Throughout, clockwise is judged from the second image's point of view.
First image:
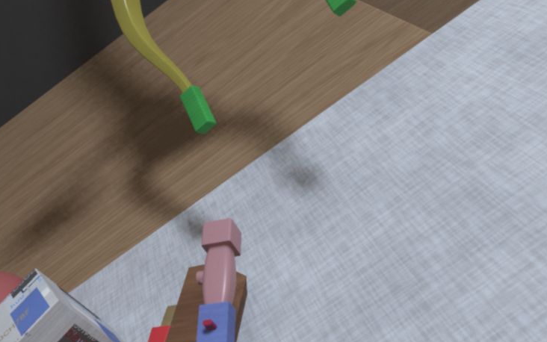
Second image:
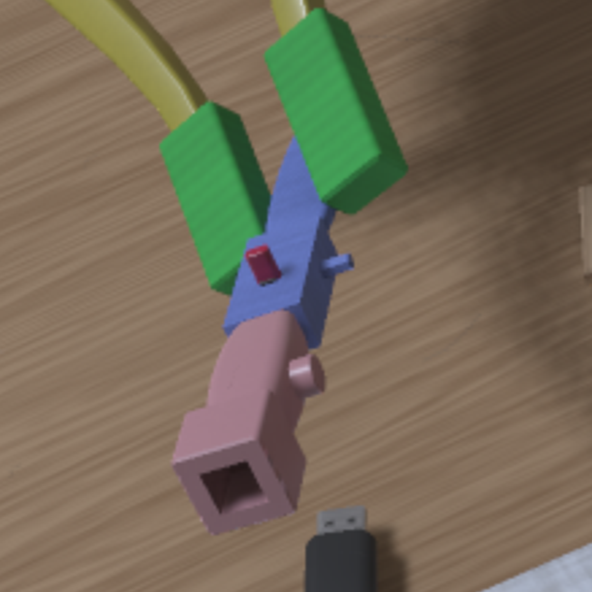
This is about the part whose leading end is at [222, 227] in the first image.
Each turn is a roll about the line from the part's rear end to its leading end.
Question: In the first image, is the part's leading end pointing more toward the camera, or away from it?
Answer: Away

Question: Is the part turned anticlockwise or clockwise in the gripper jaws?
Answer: Clockwise

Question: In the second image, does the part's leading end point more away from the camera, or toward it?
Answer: Toward

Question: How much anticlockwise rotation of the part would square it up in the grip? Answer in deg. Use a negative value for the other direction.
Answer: 19
